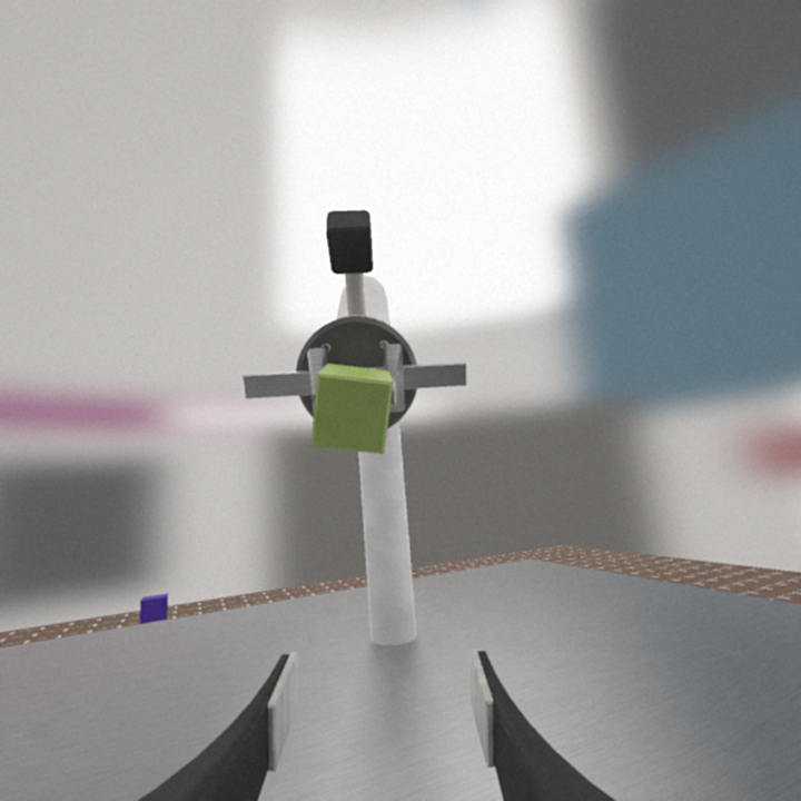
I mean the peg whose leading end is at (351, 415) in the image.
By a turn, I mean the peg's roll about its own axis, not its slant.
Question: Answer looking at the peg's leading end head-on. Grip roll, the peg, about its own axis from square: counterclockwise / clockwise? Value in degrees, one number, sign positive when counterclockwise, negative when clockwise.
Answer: -10
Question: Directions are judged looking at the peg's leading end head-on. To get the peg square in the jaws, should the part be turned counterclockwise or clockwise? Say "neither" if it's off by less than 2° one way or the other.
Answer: counterclockwise
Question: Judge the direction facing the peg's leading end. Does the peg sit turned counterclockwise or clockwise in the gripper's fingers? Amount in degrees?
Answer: clockwise, 10°
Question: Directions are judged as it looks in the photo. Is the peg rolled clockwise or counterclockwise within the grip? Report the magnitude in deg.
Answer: clockwise, 10°
